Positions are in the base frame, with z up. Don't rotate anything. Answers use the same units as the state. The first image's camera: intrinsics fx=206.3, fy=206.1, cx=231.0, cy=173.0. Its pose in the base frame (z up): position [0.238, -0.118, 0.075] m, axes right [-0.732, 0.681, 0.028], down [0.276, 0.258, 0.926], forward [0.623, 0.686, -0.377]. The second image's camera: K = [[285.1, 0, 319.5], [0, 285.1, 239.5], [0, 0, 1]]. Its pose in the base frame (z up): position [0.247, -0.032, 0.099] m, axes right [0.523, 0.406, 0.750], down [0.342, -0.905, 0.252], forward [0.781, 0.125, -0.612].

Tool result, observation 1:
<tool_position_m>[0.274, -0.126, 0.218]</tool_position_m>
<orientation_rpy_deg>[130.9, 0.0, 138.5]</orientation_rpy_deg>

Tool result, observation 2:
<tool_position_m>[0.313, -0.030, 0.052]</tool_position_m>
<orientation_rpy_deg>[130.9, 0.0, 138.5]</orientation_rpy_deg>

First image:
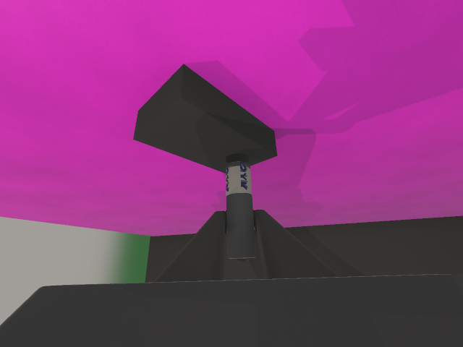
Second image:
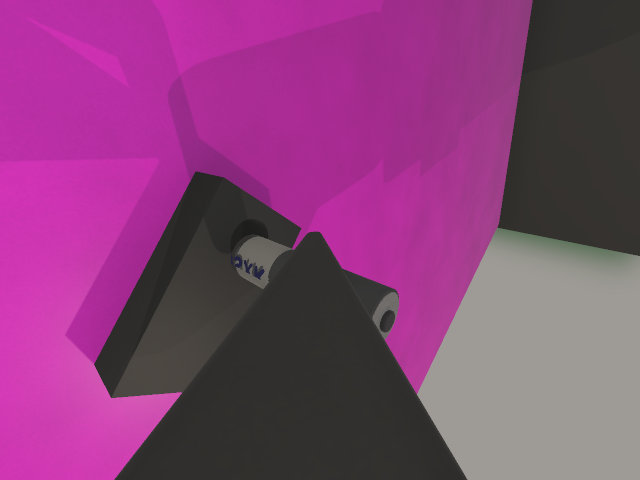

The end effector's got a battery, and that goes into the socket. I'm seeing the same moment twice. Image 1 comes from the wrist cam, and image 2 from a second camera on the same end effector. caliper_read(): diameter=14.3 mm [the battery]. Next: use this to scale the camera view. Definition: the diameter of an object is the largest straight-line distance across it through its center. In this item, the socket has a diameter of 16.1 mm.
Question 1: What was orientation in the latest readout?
[130.9, 0.0, 138.5]
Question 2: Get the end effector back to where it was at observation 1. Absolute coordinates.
[0.274, -0.126, 0.218]
